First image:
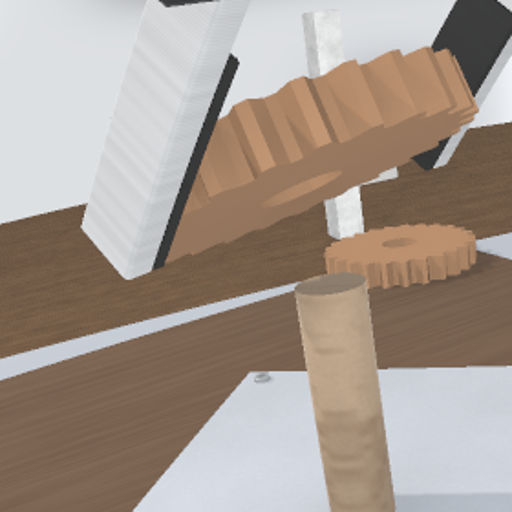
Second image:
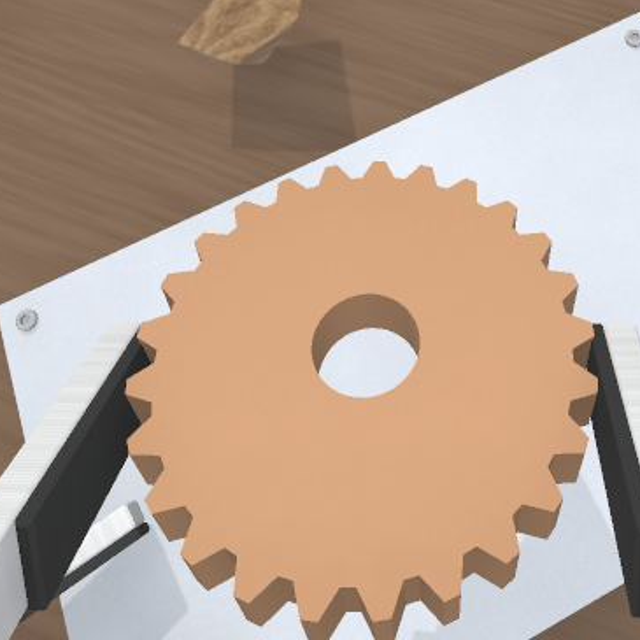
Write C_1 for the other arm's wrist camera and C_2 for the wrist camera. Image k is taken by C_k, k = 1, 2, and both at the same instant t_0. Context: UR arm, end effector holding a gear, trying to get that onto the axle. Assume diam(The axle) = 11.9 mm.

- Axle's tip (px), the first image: (330, 283)
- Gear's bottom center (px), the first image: (300, 190)
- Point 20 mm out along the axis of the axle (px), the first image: (314, 164)
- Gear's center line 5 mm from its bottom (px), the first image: (286, 158)
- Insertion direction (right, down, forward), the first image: [0.09, 0.92, 0.38]
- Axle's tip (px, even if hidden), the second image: (476, 311)
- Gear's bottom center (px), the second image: (369, 376)
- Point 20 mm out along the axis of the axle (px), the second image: (477, 296)
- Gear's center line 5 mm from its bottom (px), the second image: (367, 357)
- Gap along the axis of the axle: 19.2 mm
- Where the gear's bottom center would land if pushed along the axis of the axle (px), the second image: (384, 380)
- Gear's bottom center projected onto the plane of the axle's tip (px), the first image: (317, 317)

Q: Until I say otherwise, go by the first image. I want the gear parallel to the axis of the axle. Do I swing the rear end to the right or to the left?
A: Right

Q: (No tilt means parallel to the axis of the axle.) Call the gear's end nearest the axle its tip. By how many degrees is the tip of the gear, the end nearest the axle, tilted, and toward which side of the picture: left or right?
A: 16° to the right

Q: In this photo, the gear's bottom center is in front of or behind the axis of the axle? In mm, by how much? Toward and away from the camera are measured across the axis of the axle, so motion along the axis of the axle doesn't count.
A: 16.5 mm in front

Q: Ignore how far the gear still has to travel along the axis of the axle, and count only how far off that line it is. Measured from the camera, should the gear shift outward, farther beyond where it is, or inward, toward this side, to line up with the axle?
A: Outward

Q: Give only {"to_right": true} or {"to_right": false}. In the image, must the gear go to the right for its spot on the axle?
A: {"to_right": true}

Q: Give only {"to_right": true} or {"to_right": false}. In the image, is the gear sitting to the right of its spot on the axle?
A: {"to_right": false}

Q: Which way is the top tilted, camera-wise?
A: Away from the camera.
